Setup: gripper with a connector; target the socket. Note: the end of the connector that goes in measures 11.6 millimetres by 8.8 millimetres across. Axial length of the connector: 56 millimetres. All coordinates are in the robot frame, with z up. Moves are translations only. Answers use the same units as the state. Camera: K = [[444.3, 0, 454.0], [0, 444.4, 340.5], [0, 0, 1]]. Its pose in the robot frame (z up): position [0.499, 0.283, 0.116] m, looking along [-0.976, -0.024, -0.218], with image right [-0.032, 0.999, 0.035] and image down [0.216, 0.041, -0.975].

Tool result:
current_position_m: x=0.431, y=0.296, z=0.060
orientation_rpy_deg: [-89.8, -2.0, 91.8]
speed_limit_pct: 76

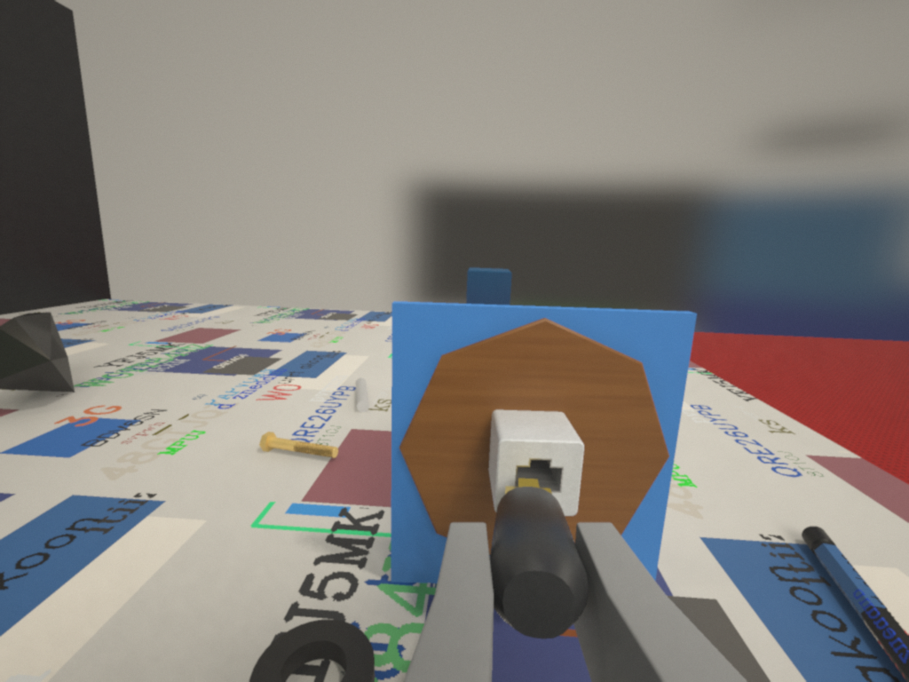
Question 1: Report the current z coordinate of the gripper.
0.060 m
